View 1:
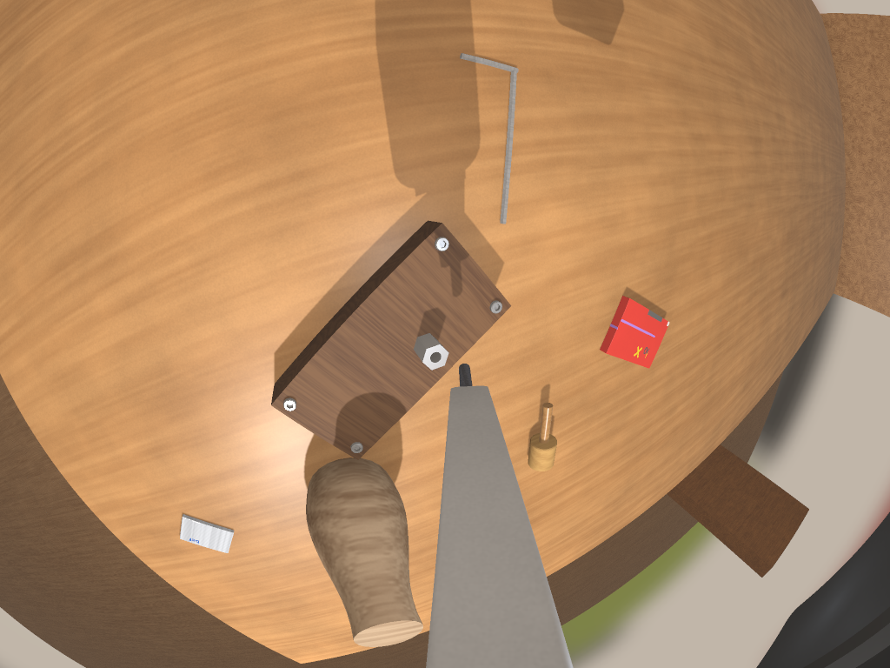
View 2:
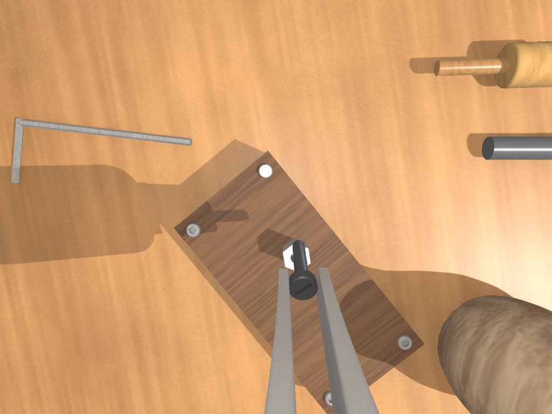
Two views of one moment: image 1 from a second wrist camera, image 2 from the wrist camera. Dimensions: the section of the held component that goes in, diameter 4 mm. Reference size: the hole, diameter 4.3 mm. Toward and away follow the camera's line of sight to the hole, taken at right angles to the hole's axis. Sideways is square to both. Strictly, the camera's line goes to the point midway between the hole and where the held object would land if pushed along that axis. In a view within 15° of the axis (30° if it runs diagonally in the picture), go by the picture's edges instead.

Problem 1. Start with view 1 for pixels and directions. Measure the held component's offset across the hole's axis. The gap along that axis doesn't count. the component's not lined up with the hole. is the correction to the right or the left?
to the left
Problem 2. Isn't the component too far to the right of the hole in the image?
Yes
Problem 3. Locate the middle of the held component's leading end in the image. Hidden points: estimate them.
(464, 368)
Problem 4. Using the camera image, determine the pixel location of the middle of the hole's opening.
(435, 357)
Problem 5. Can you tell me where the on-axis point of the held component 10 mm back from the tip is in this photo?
(465, 383)
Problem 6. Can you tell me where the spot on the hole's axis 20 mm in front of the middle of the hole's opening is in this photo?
(456, 383)
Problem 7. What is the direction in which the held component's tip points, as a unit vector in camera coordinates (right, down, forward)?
[0.00, -0.40, 0.91]
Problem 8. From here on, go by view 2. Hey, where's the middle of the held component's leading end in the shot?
(298, 245)
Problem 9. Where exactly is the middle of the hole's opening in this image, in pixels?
(296, 257)
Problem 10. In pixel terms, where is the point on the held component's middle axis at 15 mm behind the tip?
(301, 271)
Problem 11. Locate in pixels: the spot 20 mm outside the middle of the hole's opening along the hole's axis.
(298, 270)
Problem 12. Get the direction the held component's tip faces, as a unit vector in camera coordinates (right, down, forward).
[0.00, -0.40, 0.91]
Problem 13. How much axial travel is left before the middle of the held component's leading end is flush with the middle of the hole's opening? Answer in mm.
11.6 mm
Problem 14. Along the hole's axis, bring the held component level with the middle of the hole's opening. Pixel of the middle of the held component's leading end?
(297, 239)
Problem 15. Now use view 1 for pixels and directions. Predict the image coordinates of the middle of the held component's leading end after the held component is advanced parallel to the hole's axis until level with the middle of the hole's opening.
(451, 354)
